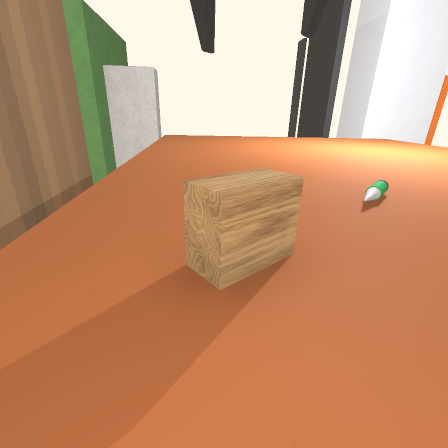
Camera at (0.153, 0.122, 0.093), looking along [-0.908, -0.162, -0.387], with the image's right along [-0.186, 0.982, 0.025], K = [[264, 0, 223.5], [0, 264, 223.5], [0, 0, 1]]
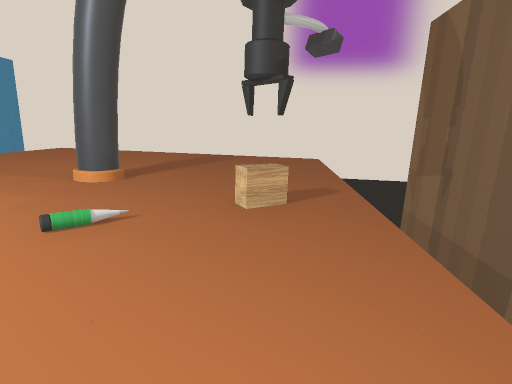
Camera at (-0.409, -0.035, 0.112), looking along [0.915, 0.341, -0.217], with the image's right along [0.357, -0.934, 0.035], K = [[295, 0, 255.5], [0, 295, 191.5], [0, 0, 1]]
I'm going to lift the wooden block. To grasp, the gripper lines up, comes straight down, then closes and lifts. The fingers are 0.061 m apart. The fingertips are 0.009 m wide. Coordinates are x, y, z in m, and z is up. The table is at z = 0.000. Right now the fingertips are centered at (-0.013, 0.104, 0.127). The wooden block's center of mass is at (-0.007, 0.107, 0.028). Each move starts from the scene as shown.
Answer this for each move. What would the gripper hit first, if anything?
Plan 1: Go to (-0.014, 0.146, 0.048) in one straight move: The wooden block
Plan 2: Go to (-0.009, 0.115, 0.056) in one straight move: Nothing
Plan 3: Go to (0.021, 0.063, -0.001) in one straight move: The wooden block
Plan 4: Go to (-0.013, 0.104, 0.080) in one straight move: Nothing
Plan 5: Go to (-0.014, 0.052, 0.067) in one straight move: Nothing
